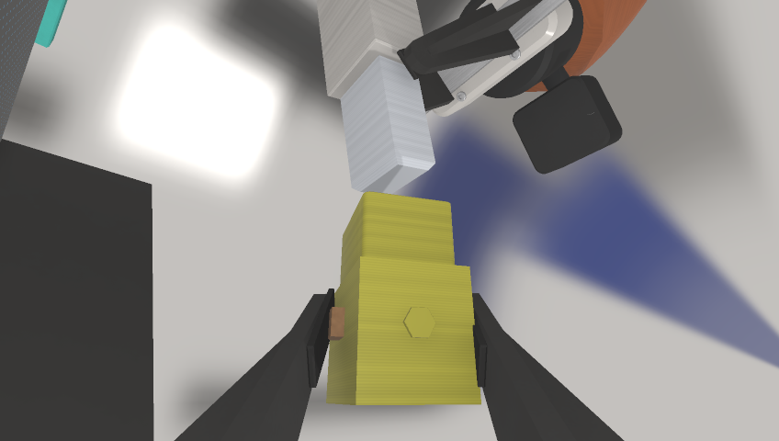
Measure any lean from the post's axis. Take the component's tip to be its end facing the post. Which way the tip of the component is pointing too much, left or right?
It points too much to the right.
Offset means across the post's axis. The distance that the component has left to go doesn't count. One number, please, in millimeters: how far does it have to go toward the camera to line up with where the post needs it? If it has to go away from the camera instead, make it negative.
-4.1 mm
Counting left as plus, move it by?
-2.3 mm
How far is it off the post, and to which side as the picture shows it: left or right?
2.3 mm to the left
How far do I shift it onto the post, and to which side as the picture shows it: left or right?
2.3 mm to the right
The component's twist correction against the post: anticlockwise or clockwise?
The twist correction is clockwise.
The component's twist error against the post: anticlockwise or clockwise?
The twist error is anticlockwise.
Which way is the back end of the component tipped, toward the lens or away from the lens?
Toward the lens
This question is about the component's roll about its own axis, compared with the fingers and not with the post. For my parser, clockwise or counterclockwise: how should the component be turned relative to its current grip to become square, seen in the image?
counterclockwise
